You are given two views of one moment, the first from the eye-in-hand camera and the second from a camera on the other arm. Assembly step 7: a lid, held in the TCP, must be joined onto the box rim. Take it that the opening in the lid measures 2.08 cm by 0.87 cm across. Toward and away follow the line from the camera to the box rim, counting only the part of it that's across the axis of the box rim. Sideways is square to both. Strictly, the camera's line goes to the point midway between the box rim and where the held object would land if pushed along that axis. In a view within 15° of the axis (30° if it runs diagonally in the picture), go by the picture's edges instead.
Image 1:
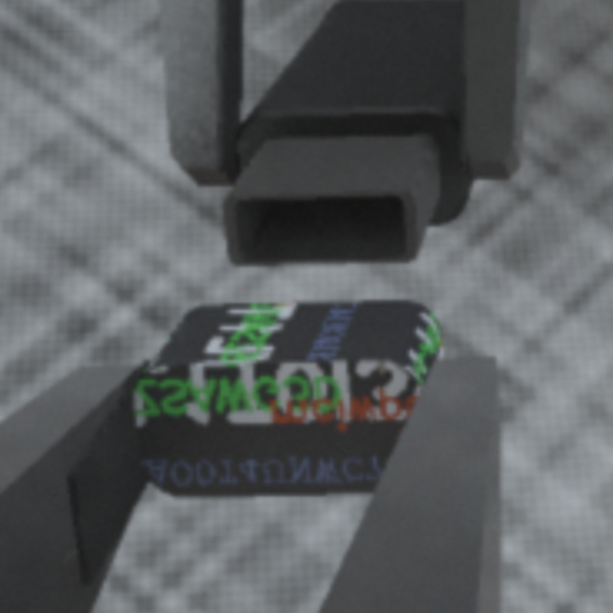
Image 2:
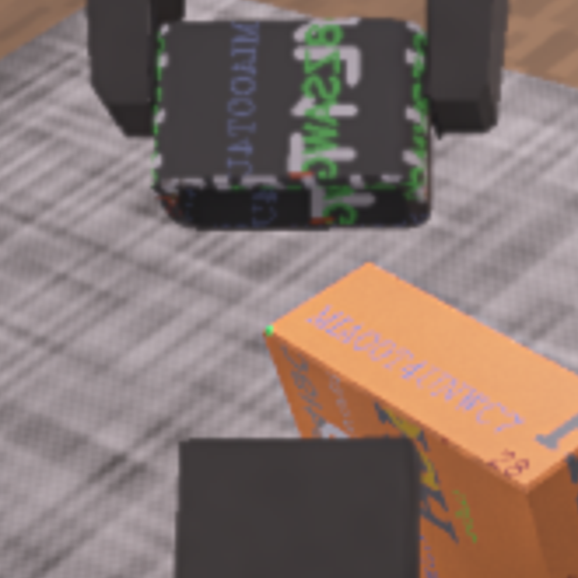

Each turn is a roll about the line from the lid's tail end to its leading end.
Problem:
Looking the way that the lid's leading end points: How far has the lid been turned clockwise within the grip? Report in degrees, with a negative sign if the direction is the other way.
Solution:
0
